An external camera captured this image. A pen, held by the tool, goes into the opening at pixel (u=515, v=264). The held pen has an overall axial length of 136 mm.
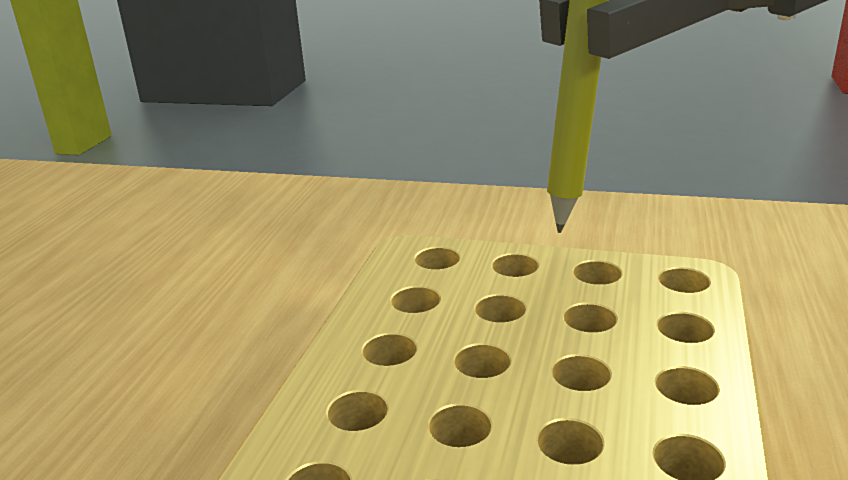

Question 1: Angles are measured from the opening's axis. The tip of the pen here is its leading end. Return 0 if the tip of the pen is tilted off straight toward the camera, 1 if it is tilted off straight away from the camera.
0
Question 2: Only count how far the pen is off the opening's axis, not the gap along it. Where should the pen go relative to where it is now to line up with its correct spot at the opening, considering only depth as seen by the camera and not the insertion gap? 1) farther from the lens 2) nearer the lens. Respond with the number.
2
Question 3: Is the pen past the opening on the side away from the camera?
Yes
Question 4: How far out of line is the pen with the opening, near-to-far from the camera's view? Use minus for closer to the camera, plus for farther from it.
+10.8 mm
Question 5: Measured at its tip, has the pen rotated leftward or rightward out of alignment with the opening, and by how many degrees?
Leftward, 5°
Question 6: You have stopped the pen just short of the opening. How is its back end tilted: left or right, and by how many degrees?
Right, 5°
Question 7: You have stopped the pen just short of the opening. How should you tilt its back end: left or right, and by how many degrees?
Left, 5°
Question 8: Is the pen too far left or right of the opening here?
right
